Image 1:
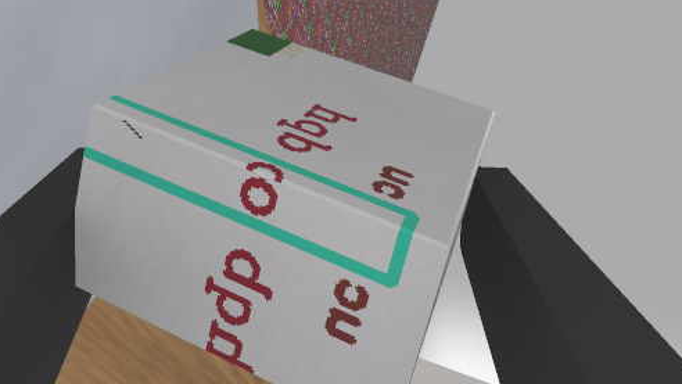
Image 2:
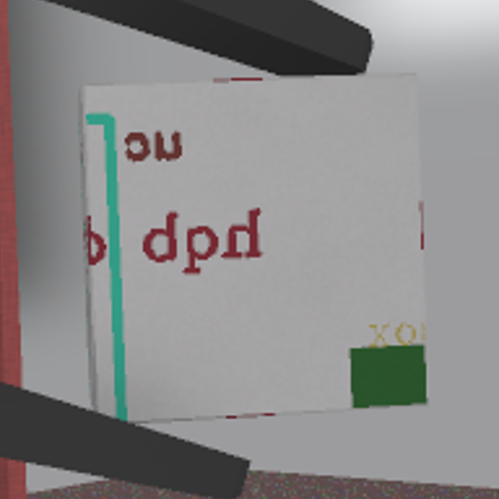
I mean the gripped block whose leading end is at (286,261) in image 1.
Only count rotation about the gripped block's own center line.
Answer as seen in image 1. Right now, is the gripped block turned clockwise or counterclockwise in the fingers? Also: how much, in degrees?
20.8 degrees clockwise
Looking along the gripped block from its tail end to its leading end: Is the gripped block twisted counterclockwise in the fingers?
No
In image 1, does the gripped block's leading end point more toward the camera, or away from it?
Away
